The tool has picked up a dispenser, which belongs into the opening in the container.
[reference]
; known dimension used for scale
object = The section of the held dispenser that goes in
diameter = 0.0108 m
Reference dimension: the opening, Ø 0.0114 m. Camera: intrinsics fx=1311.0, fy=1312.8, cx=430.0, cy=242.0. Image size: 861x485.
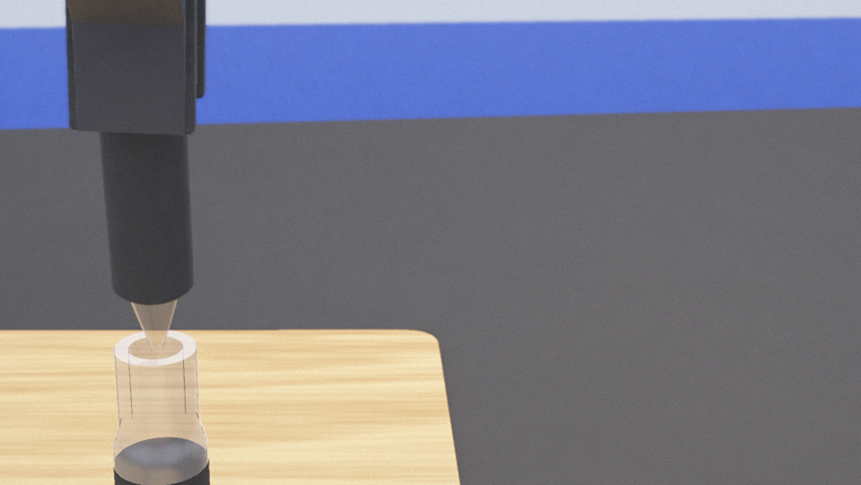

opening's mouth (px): [155, 347]
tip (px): [157, 350]
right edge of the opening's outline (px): [183, 345]
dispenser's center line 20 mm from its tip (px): [152, 267]
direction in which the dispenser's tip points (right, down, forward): [-0.05, 0.86, 0.50]
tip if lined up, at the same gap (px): [155, 340]
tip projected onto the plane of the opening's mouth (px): [157, 358]
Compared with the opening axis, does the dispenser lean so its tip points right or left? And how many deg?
1° right
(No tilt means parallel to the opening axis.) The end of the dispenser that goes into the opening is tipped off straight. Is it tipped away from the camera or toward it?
away
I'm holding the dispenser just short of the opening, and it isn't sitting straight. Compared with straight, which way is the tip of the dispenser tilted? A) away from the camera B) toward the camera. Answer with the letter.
A
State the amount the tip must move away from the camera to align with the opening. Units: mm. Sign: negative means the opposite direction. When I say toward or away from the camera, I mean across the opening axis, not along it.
5.1
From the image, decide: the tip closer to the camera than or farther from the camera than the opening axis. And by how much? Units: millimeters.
5.1 mm closer
